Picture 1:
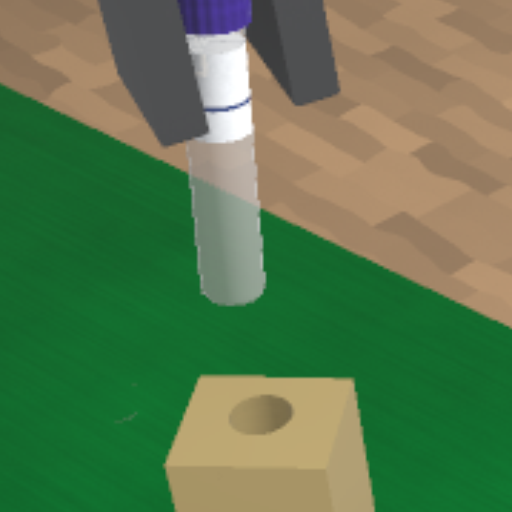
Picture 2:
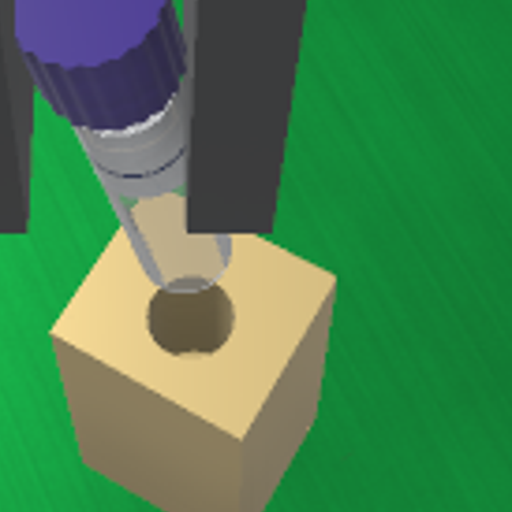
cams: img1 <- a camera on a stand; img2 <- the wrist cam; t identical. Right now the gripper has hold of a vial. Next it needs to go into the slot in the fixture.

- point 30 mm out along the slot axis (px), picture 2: [185, 213]
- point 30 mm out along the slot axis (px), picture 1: [232, 273]
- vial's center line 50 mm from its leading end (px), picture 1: [207, 6]
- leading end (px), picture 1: [233, 291]
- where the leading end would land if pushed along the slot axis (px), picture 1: [257, 407]
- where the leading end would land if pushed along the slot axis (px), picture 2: [190, 333]

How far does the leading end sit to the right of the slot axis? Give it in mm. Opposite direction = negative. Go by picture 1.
-0.4

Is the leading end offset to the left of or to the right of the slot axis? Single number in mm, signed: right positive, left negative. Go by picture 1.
-0.4

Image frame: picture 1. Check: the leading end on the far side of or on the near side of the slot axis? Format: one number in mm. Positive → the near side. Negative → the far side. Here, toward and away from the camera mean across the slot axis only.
-2.2

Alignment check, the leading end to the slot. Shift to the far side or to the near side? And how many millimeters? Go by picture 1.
near side, 2.2 mm
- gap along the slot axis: 24.9 mm
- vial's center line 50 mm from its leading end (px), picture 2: [106, 51]

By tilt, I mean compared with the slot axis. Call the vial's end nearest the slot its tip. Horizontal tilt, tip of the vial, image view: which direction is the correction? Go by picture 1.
Right

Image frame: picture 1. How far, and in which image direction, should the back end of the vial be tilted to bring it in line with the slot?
5.5° to the left
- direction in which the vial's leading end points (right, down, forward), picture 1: [-0.06, 0.84, 0.54]
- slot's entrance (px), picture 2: [190, 317]
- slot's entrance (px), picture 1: [260, 414]
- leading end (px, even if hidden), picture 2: [186, 251]

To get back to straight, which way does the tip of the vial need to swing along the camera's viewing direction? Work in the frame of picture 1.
Away from the camera

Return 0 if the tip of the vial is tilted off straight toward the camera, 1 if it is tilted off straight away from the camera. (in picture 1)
0

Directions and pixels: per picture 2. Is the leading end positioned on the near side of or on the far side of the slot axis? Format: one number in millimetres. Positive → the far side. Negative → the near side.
-2.3

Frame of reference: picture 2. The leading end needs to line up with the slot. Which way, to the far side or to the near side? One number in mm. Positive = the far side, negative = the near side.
2.3
